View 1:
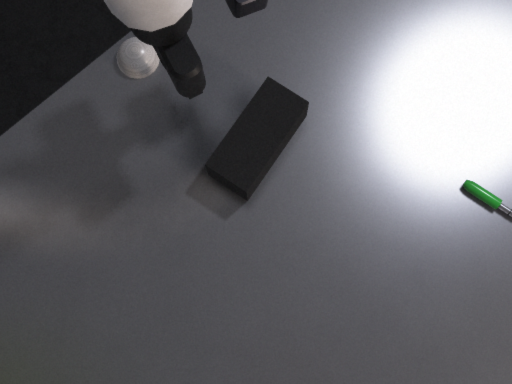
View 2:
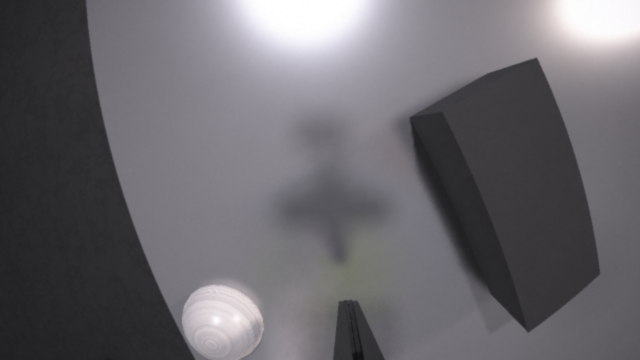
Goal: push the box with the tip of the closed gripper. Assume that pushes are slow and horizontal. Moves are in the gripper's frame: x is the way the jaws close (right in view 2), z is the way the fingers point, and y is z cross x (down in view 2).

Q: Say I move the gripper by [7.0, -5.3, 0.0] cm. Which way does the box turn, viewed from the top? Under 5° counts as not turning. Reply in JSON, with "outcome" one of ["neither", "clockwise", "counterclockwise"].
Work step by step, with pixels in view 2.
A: The push goes from [347, 306] to [504, 184].
In view 2, it goes mostly right.
The center of mass is at [517, 198]. Projected to the push's height, it's at [524, 201].
The push's line passes above the center of mass.
Pushing right, above the center of mass, turns it clockwise.
Answer: {"outcome": "clockwise"}

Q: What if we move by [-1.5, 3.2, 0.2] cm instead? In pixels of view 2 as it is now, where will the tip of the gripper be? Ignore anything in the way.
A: [316, 358]

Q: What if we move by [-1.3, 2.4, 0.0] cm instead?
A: [320, 349]

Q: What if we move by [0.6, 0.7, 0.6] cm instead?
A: [359, 311]

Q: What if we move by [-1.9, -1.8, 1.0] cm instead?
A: [303, 261]

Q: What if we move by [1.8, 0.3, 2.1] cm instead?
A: [378, 288]
